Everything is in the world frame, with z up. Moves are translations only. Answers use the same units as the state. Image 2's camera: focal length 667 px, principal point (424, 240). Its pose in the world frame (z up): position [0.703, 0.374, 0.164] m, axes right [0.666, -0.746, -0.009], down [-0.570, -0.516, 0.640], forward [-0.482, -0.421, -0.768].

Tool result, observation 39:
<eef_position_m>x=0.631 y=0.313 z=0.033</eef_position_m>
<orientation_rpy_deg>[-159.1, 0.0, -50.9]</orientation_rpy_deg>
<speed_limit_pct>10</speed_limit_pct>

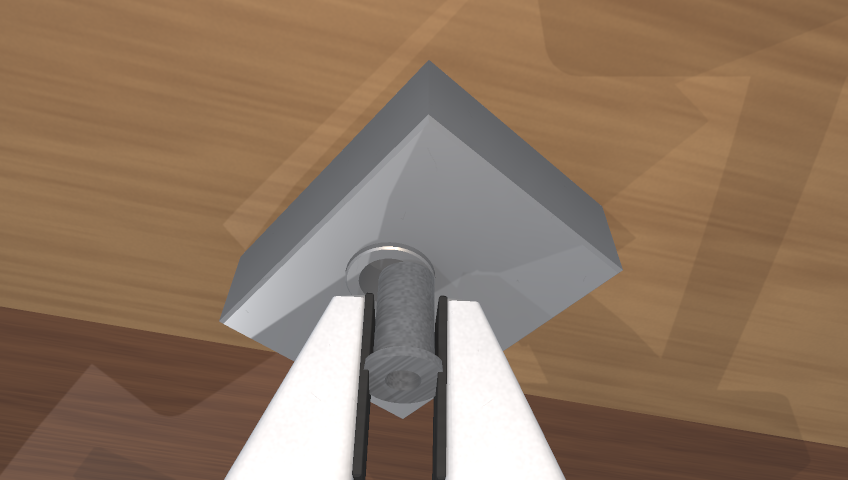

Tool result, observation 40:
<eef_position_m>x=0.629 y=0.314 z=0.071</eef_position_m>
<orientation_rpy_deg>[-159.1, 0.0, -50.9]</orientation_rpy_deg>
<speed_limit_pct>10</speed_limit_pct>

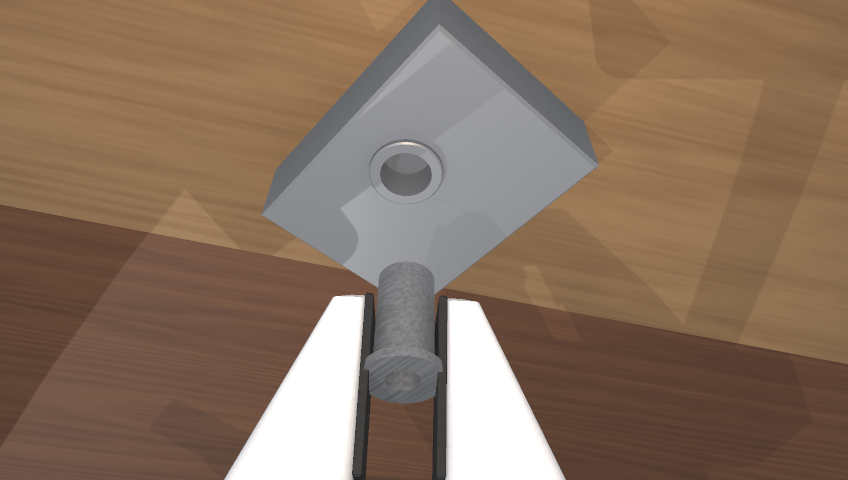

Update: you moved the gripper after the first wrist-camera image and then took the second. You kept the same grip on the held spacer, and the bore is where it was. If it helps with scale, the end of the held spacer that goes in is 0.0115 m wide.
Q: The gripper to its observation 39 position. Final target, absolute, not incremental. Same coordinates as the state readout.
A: x=0.631 y=0.313 z=0.033
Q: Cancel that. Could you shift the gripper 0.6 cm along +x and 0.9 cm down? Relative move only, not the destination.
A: x=0.006 y=0.000 z=-0.009
